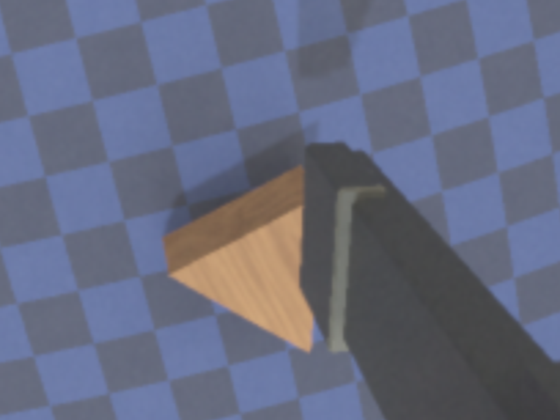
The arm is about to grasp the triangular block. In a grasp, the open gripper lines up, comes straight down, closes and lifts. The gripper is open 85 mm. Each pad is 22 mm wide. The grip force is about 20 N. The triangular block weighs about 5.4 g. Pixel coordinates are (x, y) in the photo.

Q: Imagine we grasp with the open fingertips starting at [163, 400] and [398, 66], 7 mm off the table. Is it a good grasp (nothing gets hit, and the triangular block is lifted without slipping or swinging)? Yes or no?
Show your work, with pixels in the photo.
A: Way in: clear.
The fingers overlap it by 12 mm from their tips.
Width at the pads: 27 mm
Once gripped, the pads press on it head-on.
Weight: about 5.4 g
Center of mass: [259, 257], 3 mm horizontally from the middle of where it's gripped
The pads can hold that.
Answer: Yes
